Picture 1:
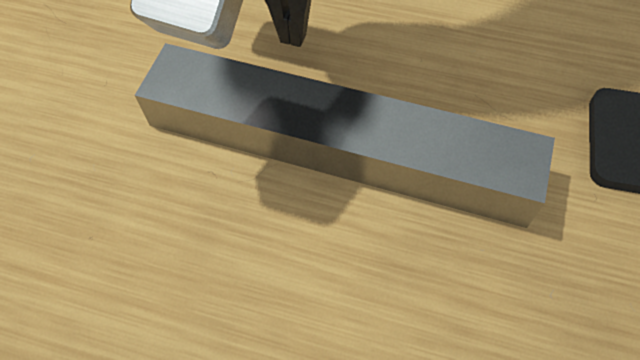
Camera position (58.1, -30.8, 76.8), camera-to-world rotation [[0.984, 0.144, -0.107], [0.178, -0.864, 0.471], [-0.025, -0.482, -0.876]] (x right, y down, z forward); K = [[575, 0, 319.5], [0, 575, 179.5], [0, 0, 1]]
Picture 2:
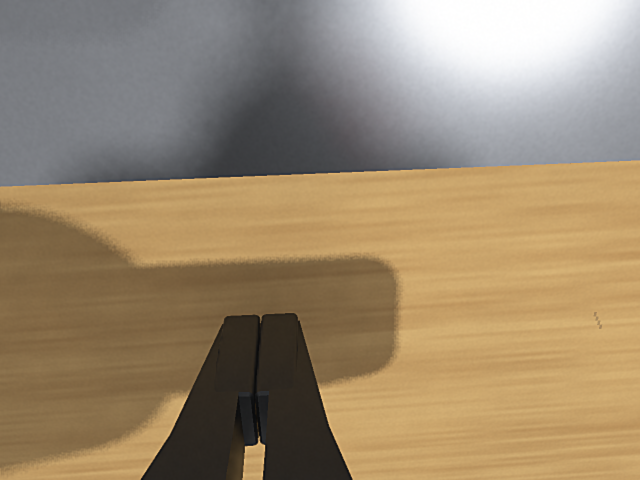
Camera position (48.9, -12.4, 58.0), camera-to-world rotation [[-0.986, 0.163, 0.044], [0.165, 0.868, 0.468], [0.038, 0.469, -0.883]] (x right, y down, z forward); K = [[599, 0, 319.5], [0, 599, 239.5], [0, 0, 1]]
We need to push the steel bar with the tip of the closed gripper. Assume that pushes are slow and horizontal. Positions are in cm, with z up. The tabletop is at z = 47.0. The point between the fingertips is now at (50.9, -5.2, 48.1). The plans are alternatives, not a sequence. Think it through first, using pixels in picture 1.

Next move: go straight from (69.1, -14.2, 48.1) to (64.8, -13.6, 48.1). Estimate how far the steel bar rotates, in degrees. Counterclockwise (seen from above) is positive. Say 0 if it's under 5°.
Center of mass: (337, 131)
Path: (583, 199) to (504, 178)
The line of the push goes through the center of mass.
That leaves almost no lever to turn it.
Answer: 0

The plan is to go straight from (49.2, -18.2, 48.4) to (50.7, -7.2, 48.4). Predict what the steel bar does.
Center of mass: (337, 131)
Path: (215, 208) to (283, 59)
Looking along the push, its line passes 5.0 cm left of the center of mass.
Pushing on the left turns it clockwise.
Answer: It slides, and turns clockwise by about 30° (seen from above).

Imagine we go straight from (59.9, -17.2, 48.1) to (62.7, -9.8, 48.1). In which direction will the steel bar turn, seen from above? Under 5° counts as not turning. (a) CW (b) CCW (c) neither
Center of mass: (337, 131)
Path: (411, 223) to (469, 120)
Looking along the push, its line passes 6.3 cm right of the center of mass.
Pushing on the right turns it counterclockwise.
Answer: b

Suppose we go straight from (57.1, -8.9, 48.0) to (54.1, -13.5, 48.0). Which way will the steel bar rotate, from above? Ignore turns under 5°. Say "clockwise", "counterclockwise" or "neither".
Center of mass: (337, 131)
Path: (379, 96) to (317, 152)
Looking along the push, its line passes 0.1 cm right of the center of mass.
That leaves almost no lever to turn it.
Answer: neither

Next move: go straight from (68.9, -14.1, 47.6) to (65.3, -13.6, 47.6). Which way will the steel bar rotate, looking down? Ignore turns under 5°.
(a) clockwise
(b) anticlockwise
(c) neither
Center of mass: (337, 131)
Path: (575, 202) to (509, 185)
The line of the push goes through the center of mass.
That leaves almost no lever to turn it.
Answer: c

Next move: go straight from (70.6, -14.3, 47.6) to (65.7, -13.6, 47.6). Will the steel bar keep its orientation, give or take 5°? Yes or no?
Center of mass: (337, 131)
Path: (607, 208) to (517, 185)
Looking along the push, its line passes 0.1 cm right of the center of mass.
That leaves almost no lever to turn it.
Answer: Yes

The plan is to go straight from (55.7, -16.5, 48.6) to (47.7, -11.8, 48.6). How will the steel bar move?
Center of mass: (337, 131)
Path: (337, 197) to (218, 109)
Looking along the push, its line passes 3.4 cm left of the center of mass.
Pushing on the left turns it clockwise.
Answer: It slides, and turns clockwise by about 10° (seen from above).

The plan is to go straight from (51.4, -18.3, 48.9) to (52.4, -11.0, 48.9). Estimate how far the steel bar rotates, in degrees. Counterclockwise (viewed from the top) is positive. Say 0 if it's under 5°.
Center of mass: (337, 131)
Path: (252, 211) to (297, 105)
Looking along the push, its line passes 2.8 cm left of the center of mass.
Pushing on the left turns it clockwise.
Answer: -16
